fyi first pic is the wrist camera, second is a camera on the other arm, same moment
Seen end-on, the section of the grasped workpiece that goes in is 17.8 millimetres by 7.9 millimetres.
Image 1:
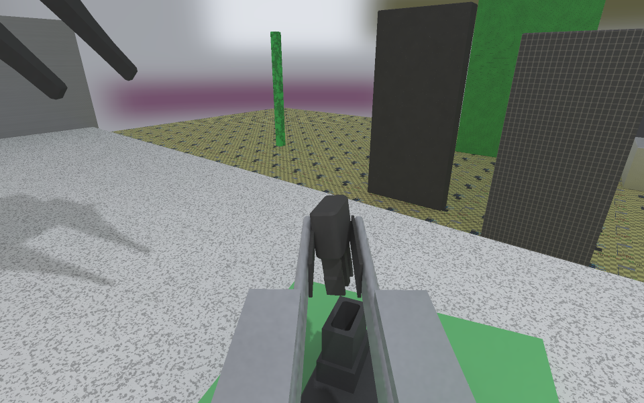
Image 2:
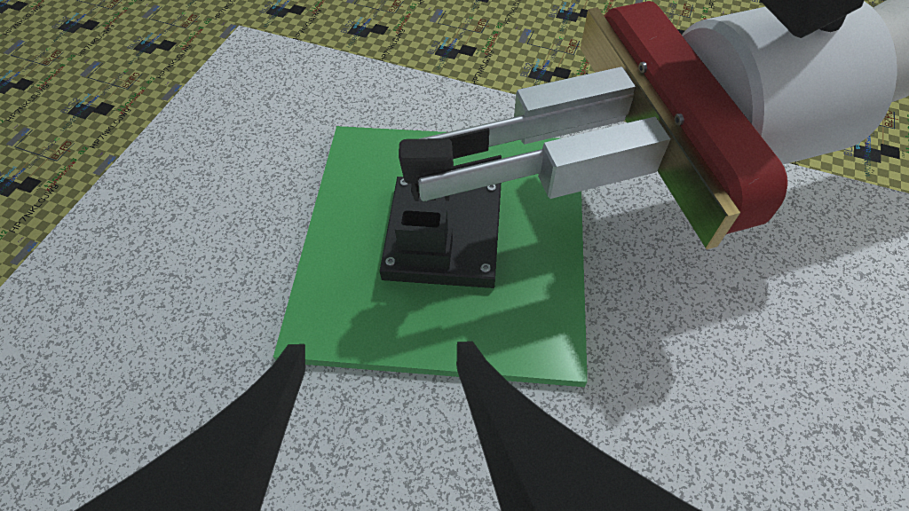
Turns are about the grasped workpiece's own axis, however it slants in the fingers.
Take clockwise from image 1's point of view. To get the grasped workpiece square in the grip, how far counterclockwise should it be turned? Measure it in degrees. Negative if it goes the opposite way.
17

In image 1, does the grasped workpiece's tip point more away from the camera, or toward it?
away

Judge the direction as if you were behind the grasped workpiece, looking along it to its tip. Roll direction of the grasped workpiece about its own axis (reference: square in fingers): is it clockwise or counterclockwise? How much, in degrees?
clockwise, 17°
